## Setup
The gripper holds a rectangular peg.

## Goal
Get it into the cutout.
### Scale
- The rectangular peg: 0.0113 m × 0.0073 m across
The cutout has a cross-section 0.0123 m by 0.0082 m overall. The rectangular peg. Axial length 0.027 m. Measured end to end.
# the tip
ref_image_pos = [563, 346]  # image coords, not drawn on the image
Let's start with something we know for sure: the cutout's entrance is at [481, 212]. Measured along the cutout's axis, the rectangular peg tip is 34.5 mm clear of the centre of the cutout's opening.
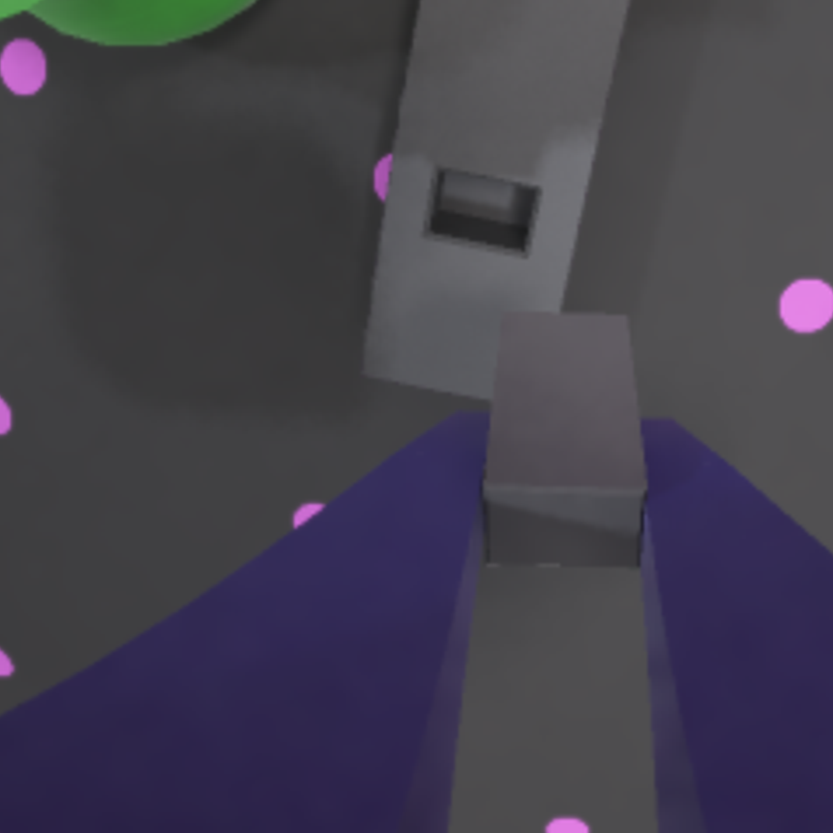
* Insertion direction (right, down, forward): [-0.03, -0.37, 0.93]
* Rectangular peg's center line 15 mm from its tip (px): [563, 435]
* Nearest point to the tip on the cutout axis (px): [442, 327]
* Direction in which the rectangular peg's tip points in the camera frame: [-0.06, -0.42, 0.90]
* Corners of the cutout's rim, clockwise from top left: [438, 171], [536, 191], [524, 253], [427, 234]
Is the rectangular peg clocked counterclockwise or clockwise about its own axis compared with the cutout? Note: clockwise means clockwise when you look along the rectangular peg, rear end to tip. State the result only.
Counterclockwise
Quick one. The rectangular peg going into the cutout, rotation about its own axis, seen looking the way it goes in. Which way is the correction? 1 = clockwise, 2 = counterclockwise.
1
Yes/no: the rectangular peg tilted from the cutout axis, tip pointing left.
Yes
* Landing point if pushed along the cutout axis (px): [572, 227]
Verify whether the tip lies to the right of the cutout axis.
Yes
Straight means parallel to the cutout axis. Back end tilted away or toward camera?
away
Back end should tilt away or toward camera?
toward
